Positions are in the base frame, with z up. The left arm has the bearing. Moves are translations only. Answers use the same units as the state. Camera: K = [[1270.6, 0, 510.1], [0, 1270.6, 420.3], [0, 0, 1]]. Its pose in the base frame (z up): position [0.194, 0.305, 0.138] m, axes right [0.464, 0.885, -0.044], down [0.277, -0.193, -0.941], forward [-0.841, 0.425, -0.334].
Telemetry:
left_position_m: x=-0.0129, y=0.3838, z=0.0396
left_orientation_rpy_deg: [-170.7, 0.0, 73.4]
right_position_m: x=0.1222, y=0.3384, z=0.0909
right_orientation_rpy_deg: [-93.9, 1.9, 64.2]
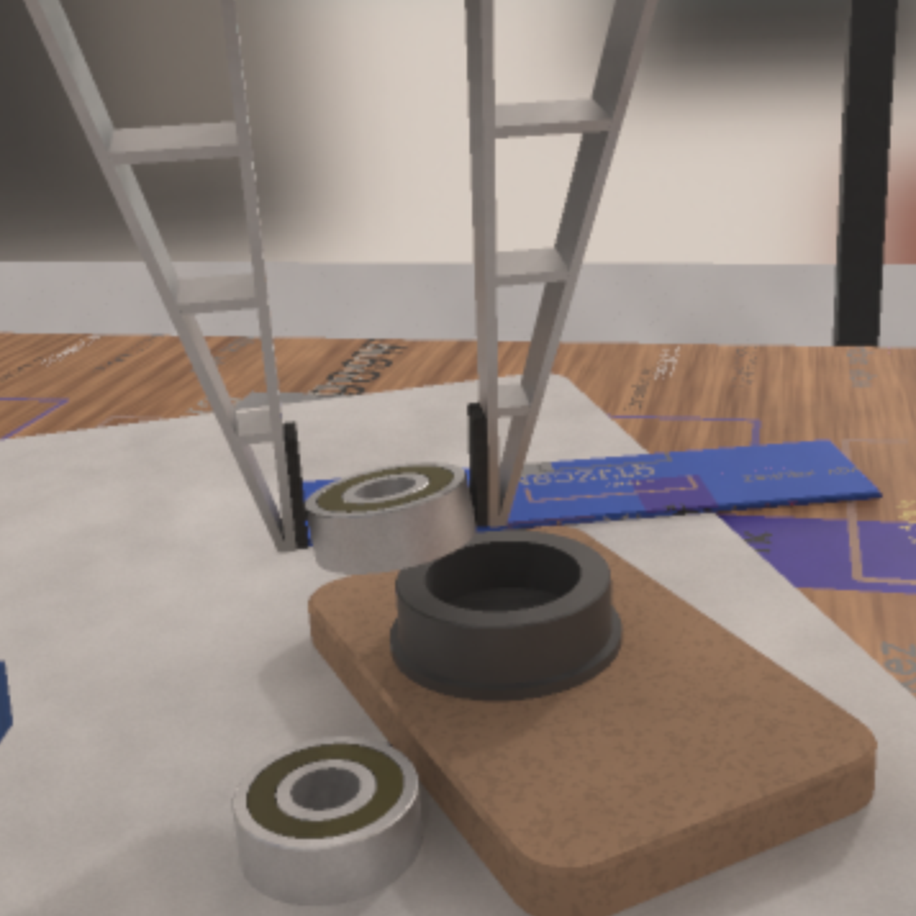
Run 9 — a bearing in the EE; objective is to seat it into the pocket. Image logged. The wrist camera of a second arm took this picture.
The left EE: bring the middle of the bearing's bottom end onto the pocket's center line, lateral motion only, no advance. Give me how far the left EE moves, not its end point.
x=0.0018, y=0.0212, z=0.0000
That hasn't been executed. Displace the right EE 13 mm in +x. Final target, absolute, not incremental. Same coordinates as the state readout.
x=0.1352, y=0.3384, z=0.0909
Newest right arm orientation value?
[-93.9, 1.9, 64.2]
